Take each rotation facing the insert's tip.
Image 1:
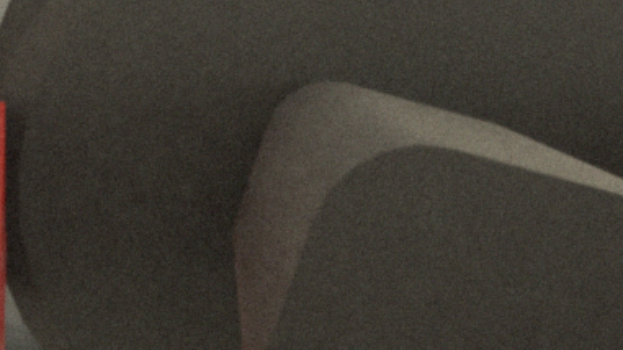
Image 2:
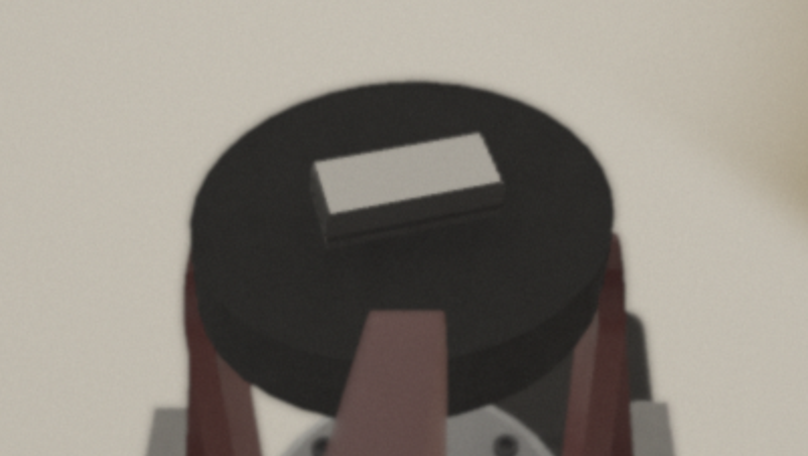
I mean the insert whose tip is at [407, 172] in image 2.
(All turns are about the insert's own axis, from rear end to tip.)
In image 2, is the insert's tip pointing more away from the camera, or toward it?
toward
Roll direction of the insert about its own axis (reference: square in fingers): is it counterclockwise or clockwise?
counterclockwise
